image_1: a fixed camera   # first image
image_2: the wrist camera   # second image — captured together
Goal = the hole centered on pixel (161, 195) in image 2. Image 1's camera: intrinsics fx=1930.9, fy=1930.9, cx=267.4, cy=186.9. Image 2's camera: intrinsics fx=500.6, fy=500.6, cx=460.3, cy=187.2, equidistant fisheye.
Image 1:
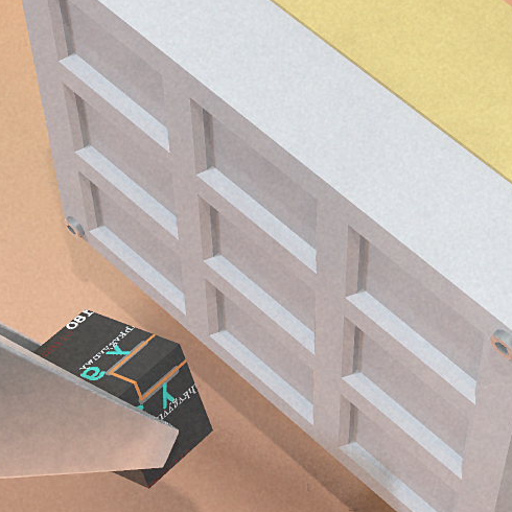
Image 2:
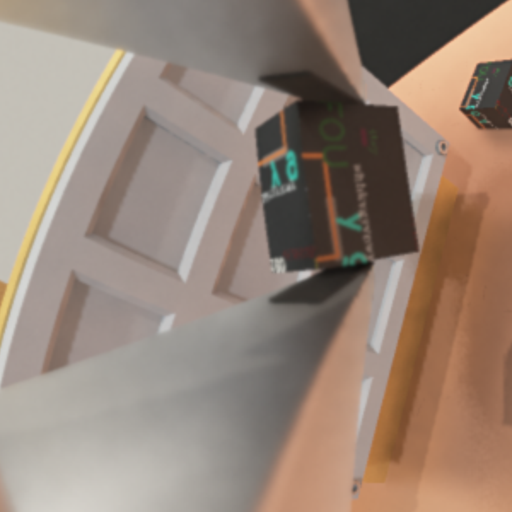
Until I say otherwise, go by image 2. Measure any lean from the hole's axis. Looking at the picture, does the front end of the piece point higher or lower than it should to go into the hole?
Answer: lower
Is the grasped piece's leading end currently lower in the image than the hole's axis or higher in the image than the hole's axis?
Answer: Lower
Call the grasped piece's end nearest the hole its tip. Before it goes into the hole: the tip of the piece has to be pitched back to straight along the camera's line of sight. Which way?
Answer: Toward the lens
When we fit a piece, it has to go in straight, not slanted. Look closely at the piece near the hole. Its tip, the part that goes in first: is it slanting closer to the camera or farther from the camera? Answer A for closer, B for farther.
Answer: B
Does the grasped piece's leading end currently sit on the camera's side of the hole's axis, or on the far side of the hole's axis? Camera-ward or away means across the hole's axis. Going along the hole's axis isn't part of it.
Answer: Far side
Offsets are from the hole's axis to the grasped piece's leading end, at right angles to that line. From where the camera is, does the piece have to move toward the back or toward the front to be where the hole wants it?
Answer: front
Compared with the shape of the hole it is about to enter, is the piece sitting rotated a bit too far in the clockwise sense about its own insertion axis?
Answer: No
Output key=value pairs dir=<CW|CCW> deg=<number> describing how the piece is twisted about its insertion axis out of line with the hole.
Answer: dir=CCW deg=29
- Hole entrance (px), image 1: (254,186)
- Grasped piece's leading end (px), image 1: (148,368)
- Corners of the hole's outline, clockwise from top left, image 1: (196,107), (311,199), (310,264), (201,175)
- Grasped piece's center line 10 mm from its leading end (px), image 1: (118,395)
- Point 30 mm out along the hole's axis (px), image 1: (160,269)
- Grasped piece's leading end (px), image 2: (310,196)
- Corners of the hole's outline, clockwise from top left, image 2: (146,114), (224,162), (181,274), (93,232)
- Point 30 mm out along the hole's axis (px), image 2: (203,188)
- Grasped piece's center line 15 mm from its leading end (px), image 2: (344,185)
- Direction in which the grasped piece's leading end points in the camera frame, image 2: [-0.71, 0.17, 0.68]
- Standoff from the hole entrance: 43 mm
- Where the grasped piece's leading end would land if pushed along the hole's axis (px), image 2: (229,203)
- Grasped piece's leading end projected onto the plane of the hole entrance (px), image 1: (278,251)
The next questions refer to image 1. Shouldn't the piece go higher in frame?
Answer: Yes
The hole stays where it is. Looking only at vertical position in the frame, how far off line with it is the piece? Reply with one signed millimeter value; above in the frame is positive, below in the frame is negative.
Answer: -15 mm
